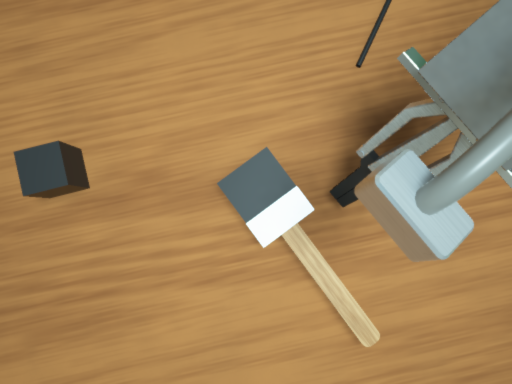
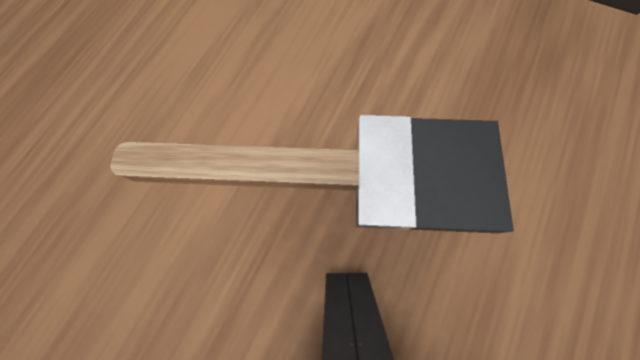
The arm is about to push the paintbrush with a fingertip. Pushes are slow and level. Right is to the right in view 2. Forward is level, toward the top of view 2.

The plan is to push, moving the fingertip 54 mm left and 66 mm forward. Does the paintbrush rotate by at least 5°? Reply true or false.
true
